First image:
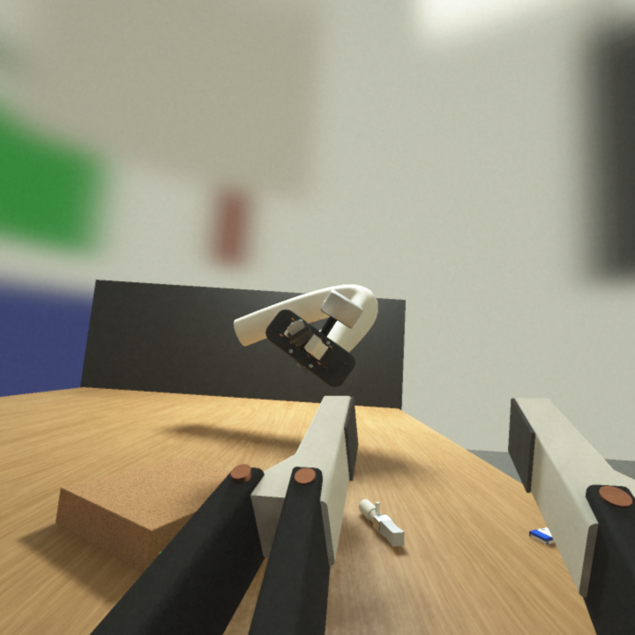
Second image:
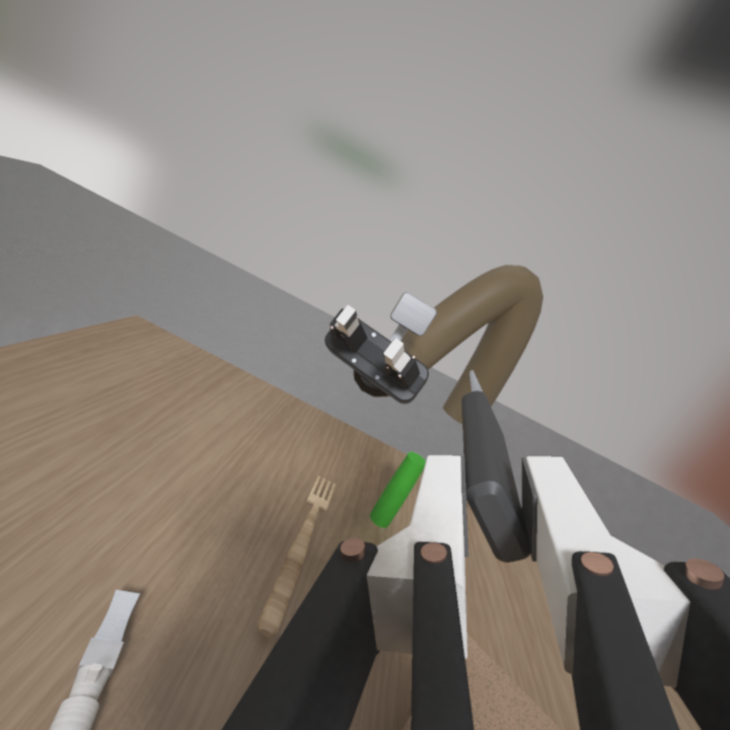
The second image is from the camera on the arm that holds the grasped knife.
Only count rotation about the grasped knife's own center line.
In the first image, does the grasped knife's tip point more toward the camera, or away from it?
toward

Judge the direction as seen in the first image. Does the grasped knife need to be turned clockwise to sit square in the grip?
no

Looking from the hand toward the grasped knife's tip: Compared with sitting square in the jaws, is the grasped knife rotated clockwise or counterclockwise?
counterclockwise
